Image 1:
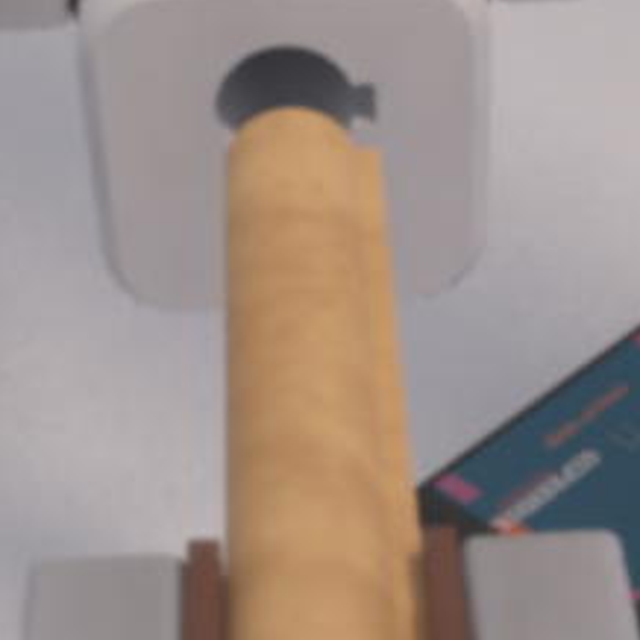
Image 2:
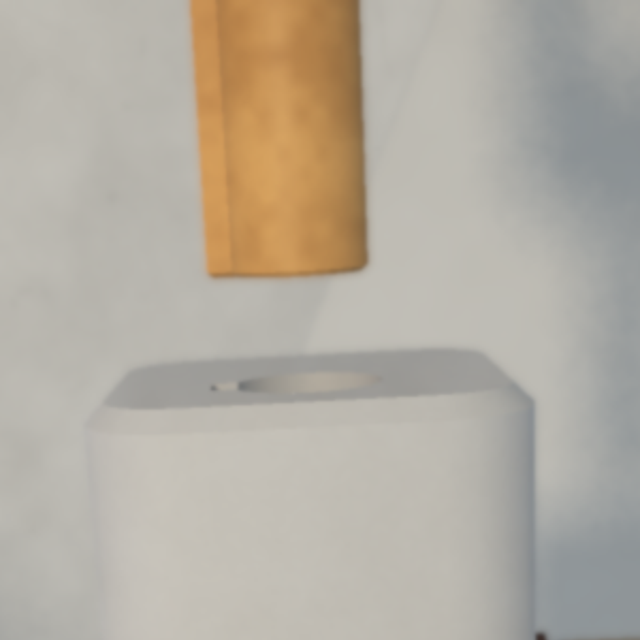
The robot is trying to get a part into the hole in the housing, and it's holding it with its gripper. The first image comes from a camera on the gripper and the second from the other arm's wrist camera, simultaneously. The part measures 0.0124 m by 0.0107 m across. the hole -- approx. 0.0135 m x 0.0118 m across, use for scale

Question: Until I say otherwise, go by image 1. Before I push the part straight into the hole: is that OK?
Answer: Yes. It's lined up and straight, so push it straight in.
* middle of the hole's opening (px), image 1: (285, 109)
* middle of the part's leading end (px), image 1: (291, 164)
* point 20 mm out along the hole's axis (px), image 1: (291, 247)
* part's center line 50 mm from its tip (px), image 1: (310, 601)
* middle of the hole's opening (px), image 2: (307, 382)
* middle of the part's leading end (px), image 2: (299, 273)
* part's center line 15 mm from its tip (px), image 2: (289, 64)
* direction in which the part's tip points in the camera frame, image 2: [0.06, 0.96, 0.29]
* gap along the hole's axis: 8.3 mm
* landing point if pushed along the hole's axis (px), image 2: (304, 382)
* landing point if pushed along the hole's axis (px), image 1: (288, 109)
